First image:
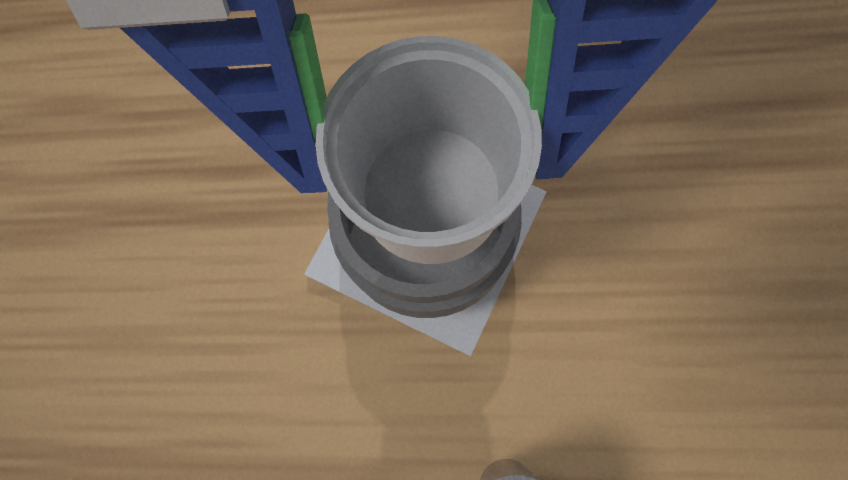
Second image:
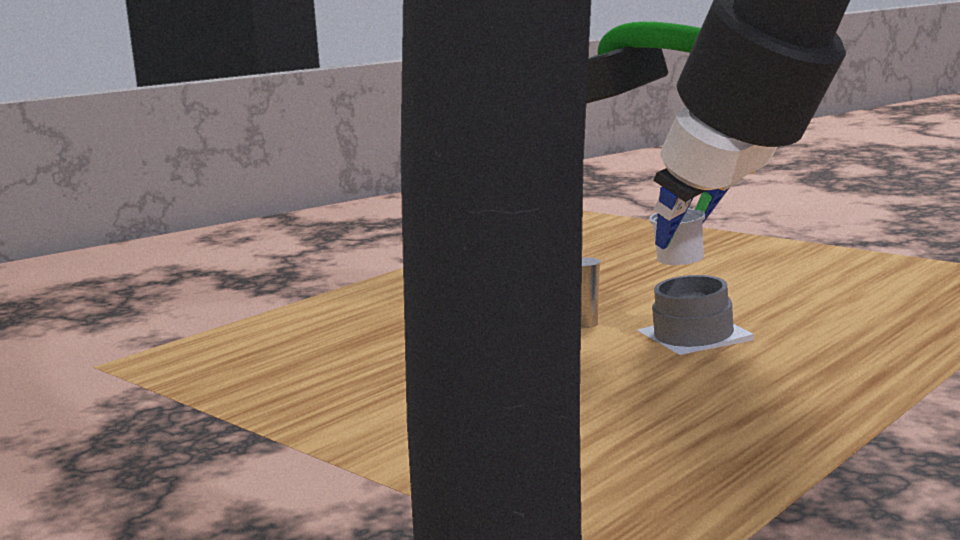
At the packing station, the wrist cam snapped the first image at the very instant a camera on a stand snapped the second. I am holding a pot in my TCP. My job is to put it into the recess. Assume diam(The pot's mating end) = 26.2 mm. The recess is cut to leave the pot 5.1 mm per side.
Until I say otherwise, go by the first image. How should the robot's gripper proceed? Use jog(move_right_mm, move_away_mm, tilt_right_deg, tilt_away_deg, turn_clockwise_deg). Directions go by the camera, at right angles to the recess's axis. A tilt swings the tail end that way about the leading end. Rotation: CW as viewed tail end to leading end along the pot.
jog(-1.7, 4.3, 0, 0, 0)

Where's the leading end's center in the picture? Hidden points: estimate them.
(431, 193)

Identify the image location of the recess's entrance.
(423, 201)

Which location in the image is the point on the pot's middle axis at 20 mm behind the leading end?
(428, 150)

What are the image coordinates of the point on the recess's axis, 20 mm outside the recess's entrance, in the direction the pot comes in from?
(419, 167)

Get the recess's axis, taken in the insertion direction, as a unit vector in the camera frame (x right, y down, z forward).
[0.03, 0.22, 0.98]

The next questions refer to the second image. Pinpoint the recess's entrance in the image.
(690, 286)

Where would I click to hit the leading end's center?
(680, 257)

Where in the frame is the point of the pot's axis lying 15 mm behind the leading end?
(678, 232)

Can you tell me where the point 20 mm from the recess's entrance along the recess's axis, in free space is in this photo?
(688, 253)

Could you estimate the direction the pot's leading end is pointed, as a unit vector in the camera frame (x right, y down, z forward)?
[0.13, 0.95, 0.30]

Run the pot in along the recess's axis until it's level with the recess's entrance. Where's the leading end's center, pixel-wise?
(682, 286)

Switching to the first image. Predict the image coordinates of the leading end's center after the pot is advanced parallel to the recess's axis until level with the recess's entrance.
(432, 219)
